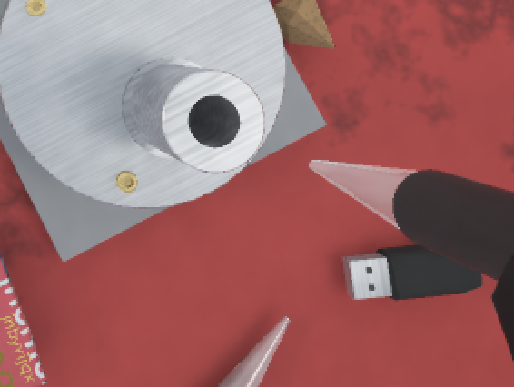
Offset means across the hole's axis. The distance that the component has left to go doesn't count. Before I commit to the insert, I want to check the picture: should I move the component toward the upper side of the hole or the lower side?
Move it toward the upper side in the picture.

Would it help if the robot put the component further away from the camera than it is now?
No
